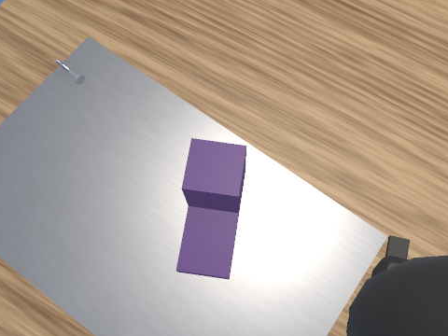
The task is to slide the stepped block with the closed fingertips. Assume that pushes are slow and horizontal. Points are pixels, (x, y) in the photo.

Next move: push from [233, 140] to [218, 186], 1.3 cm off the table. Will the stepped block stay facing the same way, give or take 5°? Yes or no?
Yes
